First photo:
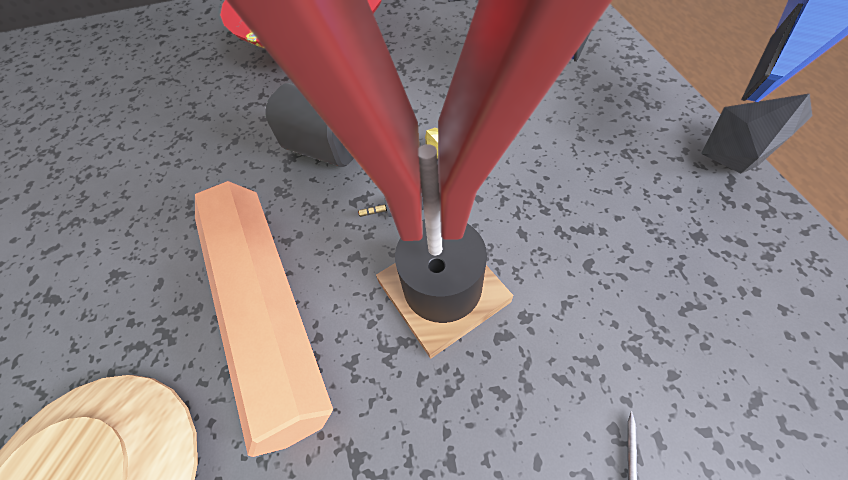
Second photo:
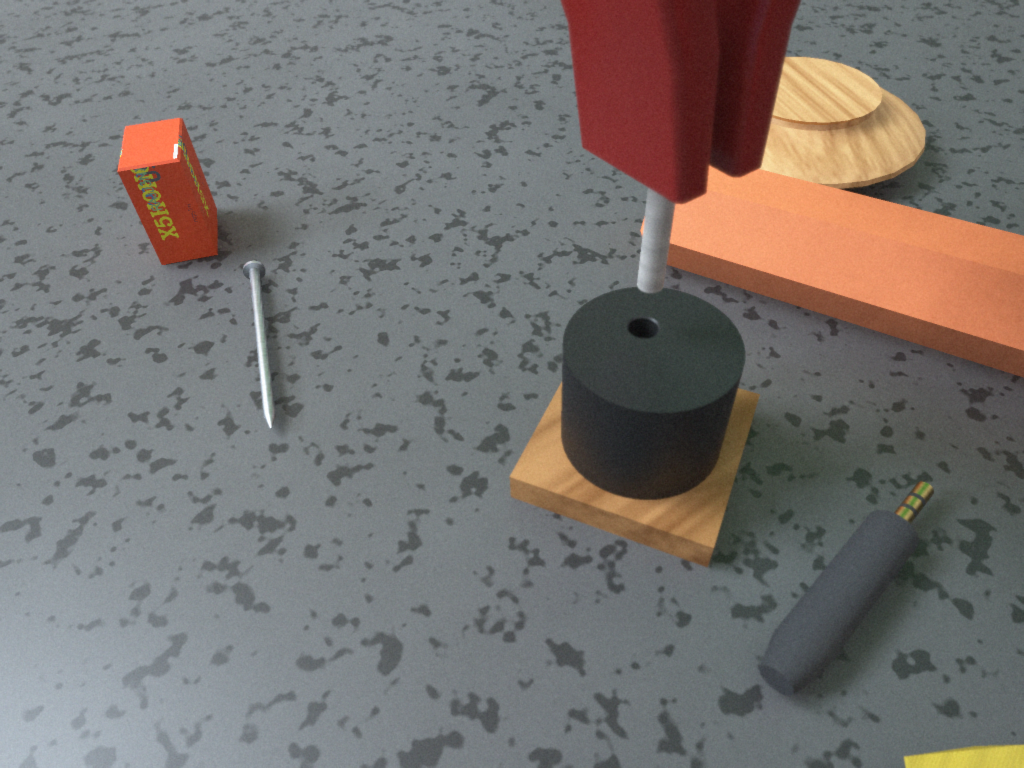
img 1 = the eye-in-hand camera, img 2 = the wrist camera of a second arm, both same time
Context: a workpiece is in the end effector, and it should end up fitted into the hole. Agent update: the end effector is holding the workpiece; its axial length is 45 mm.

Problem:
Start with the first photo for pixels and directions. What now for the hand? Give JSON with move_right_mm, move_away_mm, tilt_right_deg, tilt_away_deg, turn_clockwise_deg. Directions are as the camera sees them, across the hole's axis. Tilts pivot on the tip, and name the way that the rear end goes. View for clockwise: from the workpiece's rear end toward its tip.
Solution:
{"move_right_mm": 0.0, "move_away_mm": -0.4, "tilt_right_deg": 0, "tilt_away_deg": 0, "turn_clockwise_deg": 0}
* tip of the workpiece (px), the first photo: (435, 249)
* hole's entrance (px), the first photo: (436, 265)
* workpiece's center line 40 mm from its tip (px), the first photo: (428, 166)
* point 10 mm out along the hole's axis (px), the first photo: (435, 251)
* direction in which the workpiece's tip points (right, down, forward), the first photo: [0.07, 0.53, 0.85]
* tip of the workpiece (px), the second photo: (650, 284)
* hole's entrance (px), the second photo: (643, 327)
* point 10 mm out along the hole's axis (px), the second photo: (648, 286)
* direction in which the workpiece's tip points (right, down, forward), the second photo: [0.03, 0.68, 0.73]
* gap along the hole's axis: 10.6 mm
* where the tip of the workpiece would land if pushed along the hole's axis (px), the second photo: (644, 328)
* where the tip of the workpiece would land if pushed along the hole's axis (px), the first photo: (436, 264)
